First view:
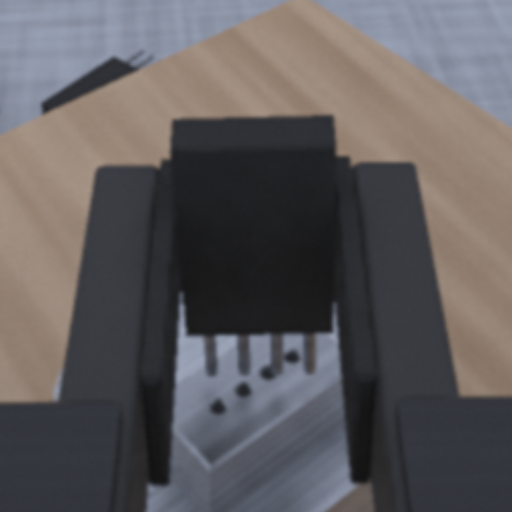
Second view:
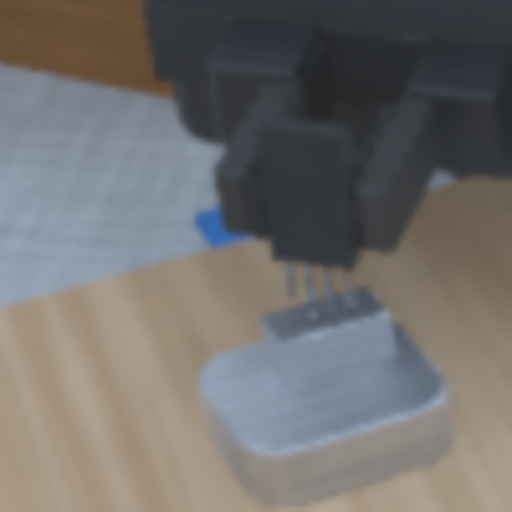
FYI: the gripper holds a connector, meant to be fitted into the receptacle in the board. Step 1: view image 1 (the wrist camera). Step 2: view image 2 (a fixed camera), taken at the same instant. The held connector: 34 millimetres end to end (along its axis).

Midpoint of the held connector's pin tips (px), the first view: [260, 370]
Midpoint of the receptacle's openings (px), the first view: [256, 381]
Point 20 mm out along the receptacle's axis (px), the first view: [258, 248]
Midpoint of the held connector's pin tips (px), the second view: [320, 300]
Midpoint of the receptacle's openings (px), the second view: [323, 313]
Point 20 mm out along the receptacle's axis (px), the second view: [308, 216]
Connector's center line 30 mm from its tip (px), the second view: [305, 148]
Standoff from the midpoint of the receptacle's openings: 2.4 mm
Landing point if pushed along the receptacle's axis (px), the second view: [322, 312]
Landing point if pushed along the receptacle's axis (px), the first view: [260, 385]
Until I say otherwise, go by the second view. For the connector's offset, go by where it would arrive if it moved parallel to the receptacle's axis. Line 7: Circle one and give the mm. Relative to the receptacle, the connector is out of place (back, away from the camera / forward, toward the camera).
Back, away from the camera, 0.7 mm
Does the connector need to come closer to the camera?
Yes.
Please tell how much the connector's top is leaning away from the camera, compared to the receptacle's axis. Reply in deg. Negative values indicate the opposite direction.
+1
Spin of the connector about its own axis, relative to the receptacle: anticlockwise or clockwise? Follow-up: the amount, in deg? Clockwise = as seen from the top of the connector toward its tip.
Clockwise, 40°
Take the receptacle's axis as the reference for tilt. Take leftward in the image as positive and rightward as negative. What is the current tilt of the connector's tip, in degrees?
3°
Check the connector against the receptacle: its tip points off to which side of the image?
Left
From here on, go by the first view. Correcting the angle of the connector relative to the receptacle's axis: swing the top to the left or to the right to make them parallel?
Right
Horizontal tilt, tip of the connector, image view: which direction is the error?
Right
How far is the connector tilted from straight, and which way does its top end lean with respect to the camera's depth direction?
2 degrees, top end toward the camera
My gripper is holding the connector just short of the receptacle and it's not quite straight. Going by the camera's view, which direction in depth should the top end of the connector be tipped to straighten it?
Away from the camera
